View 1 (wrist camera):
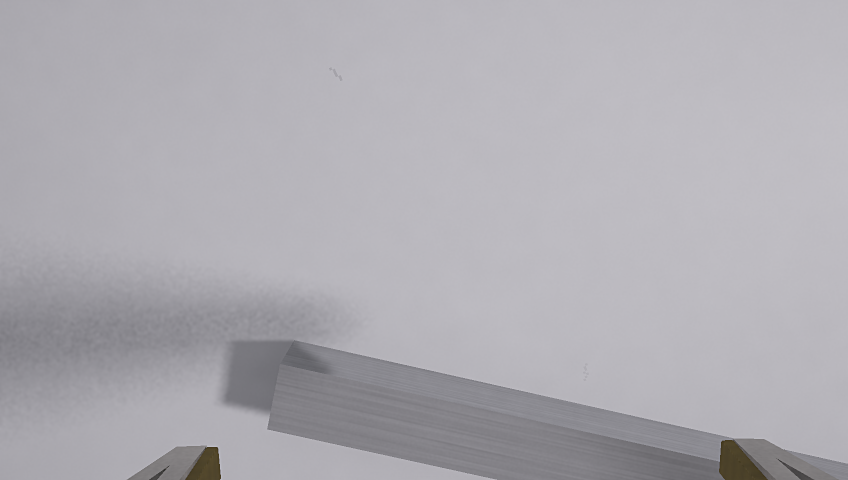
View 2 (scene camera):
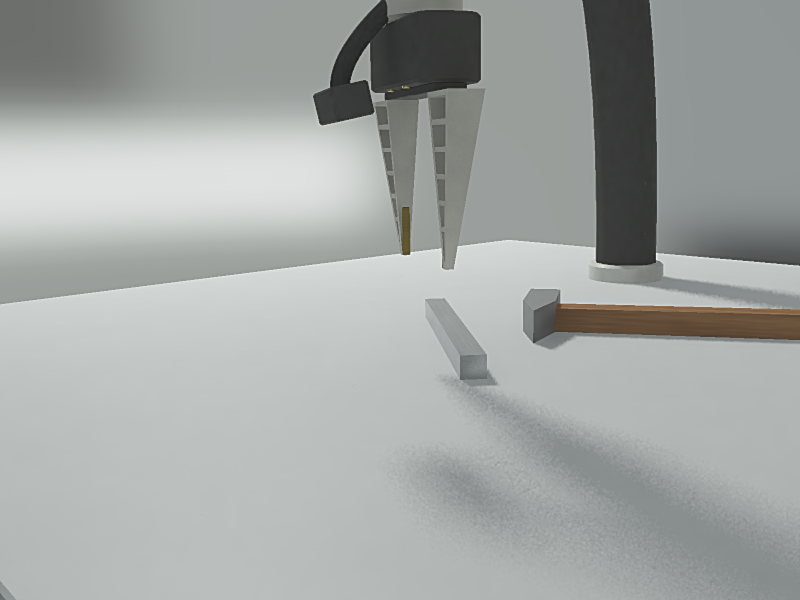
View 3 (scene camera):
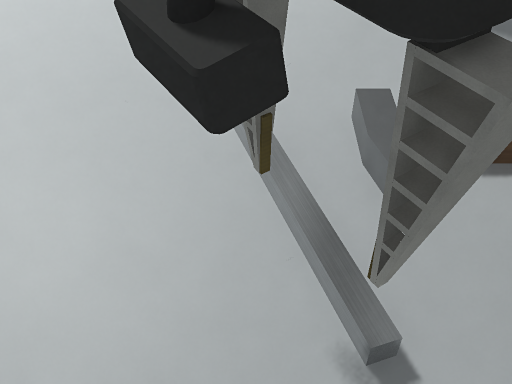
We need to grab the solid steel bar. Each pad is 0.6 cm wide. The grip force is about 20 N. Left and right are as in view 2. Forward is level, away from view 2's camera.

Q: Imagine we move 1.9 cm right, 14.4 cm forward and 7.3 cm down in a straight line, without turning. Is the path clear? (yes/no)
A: no
